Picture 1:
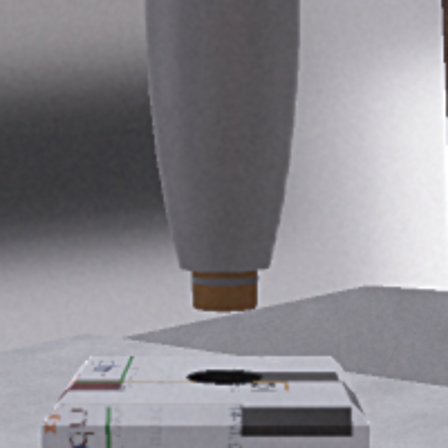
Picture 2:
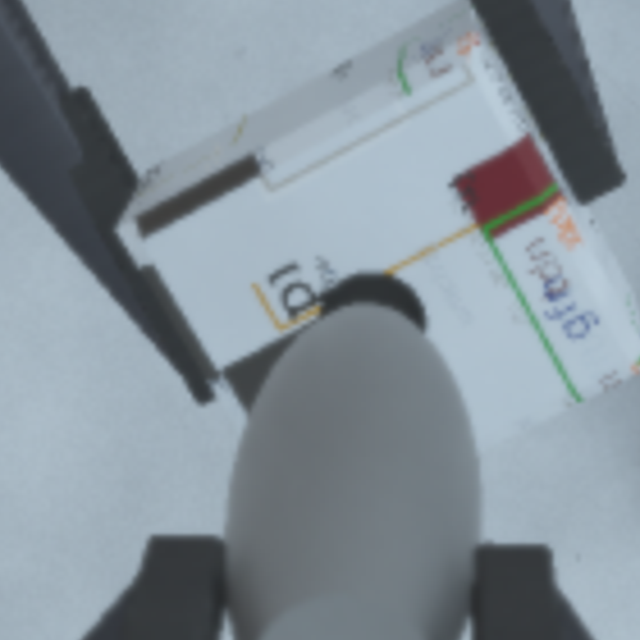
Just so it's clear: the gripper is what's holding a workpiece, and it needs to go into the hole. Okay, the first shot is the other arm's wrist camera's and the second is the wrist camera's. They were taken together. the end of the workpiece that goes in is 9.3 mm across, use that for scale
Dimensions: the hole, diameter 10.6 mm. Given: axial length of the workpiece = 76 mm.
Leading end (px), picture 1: [225, 307]
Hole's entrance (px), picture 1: [224, 376]
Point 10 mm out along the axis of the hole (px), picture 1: [224, 307]
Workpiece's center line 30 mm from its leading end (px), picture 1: [223, 86]
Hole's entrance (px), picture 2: [372, 323]
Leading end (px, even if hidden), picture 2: [366, 350]
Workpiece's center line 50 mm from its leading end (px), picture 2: [352, 539]
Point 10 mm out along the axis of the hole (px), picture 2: [369, 352]
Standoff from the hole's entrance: 10.1 mm
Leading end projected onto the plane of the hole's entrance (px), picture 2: [369, 320]
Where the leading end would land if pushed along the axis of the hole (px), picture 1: [225, 377]
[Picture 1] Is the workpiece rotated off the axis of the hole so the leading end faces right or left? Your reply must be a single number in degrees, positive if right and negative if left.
0
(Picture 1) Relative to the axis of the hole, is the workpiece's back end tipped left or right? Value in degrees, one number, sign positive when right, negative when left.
0
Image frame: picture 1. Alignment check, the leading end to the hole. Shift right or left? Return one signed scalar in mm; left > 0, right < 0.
0.1
